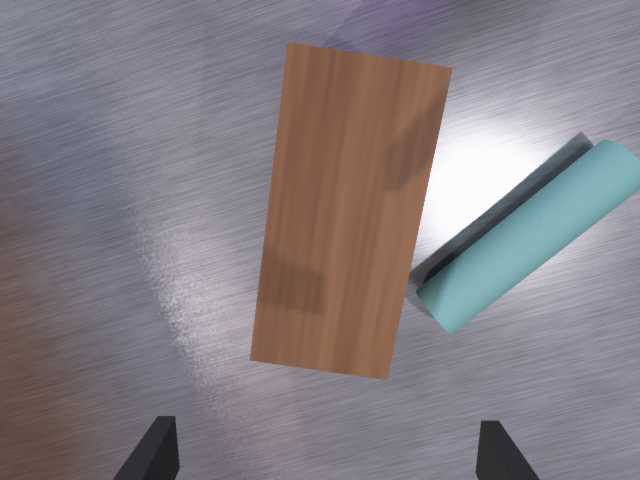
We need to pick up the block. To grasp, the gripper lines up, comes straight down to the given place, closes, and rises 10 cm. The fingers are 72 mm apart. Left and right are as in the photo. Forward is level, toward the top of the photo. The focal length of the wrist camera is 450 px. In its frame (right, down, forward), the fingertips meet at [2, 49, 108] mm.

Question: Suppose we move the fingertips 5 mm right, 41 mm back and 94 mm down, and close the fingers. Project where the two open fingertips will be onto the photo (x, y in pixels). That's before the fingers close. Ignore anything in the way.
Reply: [260, 379] and [415, 381]

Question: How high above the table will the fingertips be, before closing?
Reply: 58 mm

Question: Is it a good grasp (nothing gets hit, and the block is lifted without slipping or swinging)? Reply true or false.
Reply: false

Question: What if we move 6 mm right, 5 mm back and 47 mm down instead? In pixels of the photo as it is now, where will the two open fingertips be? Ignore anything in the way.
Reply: [239, 362] and [449, 364]
